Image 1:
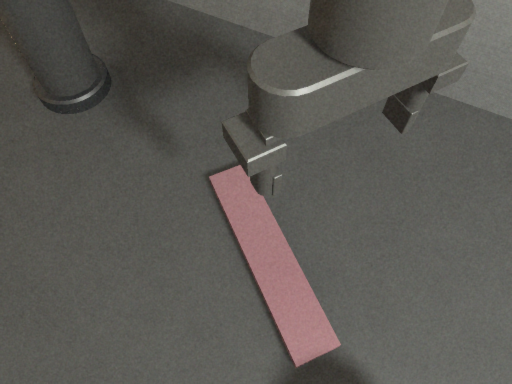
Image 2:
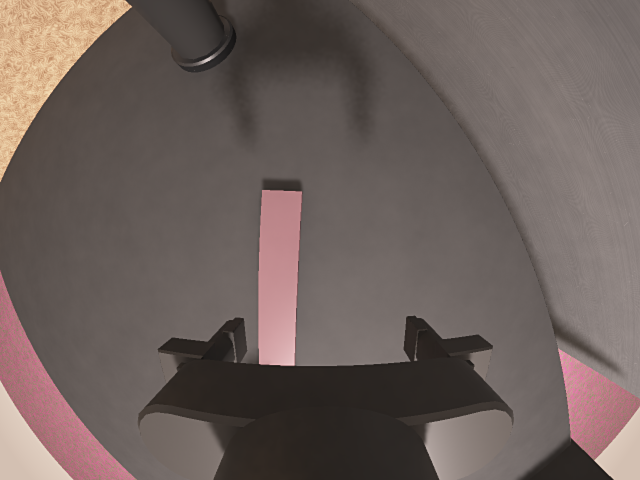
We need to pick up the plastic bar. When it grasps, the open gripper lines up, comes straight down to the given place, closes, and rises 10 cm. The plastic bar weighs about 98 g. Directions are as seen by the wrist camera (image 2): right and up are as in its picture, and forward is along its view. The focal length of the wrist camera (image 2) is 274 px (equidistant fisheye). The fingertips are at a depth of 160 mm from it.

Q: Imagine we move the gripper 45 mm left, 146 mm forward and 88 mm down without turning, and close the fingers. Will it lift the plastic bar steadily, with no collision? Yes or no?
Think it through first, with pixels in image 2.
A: Open fingertips: [245, 360] and [327, 362]
Their height above the table: 7 mm
Way in: clear.
The fingers overlap it by 6 mm from their tips.
Width at the pads: 42 mm
Once gripped, the pads press on it head-on.
Weight: about 98 g
Center of mass: [278, 284], 97 mm horizontally from the middle of where it's gripped
The pads can hold that.
Answer: Yes

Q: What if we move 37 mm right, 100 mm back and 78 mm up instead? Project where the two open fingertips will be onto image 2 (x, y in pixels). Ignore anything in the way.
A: [279, 162] and [586, 183]

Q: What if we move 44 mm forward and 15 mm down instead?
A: [260, 334] and [386, 332]

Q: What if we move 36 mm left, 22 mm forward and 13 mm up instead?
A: [206, 304] and [345, 307]

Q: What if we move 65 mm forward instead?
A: [265, 310] and [382, 308]

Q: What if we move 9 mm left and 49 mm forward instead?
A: [251, 314] and [376, 314]

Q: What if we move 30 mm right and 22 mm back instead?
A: [288, 350] and [461, 340]

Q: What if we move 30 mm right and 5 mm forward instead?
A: [294, 334] and [444, 327]

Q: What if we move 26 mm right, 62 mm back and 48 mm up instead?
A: [262, 273] and [505, 266]
